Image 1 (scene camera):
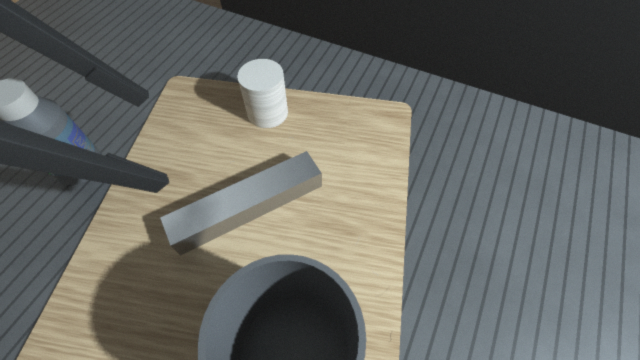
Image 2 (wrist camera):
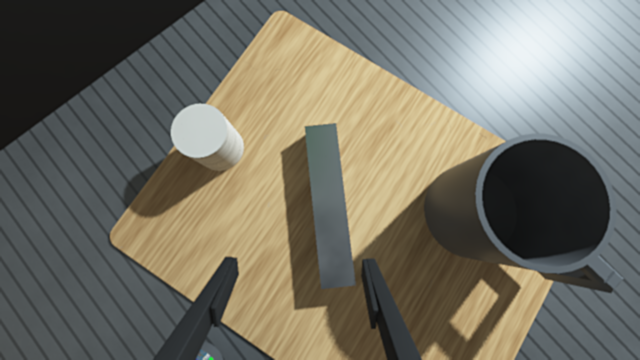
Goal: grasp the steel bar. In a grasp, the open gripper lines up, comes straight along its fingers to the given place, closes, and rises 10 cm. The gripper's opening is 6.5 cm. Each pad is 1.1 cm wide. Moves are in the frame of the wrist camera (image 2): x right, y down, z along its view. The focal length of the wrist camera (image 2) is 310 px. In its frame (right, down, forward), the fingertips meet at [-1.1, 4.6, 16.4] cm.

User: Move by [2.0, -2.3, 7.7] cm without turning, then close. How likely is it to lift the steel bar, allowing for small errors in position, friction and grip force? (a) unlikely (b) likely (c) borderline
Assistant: c
